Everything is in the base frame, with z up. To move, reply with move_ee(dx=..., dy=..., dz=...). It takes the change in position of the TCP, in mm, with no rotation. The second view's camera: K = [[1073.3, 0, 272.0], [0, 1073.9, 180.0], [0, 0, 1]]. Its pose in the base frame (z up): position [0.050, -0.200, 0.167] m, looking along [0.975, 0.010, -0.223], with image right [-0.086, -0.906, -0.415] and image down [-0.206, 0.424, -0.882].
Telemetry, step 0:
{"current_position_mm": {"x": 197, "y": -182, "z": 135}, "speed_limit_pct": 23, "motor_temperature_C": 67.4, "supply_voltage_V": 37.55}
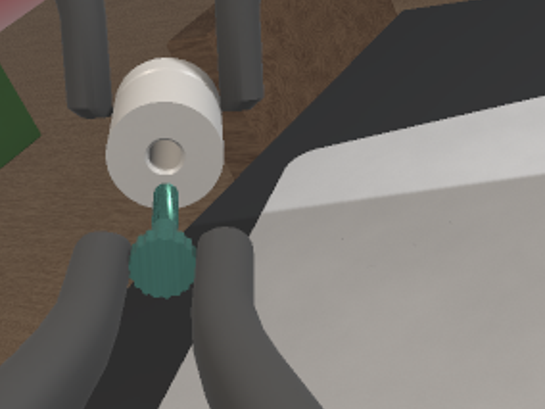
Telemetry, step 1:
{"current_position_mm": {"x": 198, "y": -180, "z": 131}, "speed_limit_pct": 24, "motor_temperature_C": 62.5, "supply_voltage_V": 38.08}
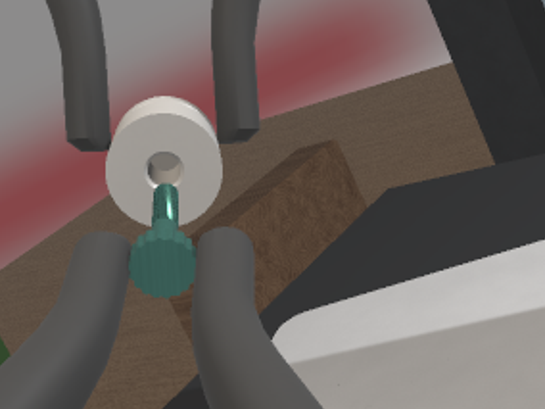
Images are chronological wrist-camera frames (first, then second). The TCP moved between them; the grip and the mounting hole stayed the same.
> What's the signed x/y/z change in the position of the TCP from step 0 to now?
{"x": 1, "y": 2, "z": -4}

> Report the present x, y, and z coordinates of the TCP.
{"x": 198, "y": -180, "z": 131}
